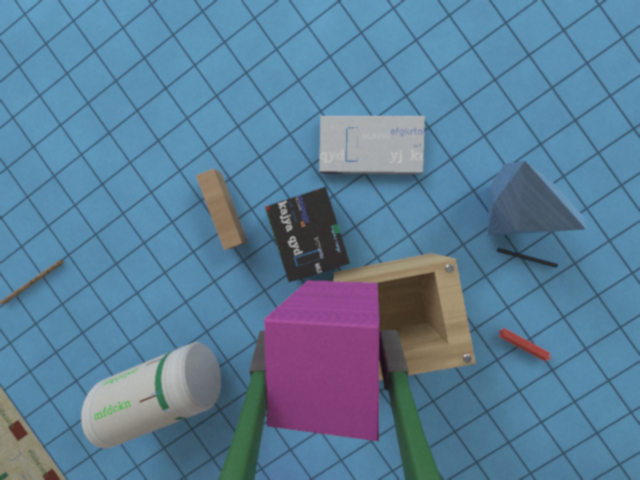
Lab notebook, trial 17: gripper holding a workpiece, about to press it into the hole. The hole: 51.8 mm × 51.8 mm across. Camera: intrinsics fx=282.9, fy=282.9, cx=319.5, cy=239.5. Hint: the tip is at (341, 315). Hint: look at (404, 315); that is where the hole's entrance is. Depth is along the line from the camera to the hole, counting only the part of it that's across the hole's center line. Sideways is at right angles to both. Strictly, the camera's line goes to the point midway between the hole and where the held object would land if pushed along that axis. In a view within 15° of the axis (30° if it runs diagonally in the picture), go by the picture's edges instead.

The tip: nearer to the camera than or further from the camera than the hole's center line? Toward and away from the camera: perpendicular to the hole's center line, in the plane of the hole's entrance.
Nearer
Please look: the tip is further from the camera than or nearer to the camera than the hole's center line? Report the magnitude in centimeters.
Nearer, 1.94 cm
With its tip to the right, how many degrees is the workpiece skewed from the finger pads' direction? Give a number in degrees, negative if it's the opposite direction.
10
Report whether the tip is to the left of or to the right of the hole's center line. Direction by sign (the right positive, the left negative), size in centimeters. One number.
-3.87
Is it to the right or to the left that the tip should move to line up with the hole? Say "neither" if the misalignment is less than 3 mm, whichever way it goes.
Right
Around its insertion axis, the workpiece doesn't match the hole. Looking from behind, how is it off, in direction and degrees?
Clockwise by 11°
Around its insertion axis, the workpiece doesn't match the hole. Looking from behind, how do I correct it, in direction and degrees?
Counter-clockwise by 11°
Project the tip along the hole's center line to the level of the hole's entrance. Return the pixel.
(341, 311)
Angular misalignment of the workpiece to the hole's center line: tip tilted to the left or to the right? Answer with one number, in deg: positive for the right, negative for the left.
8
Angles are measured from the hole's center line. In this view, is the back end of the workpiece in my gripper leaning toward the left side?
Yes
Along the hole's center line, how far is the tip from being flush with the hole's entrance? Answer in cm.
0.94 cm
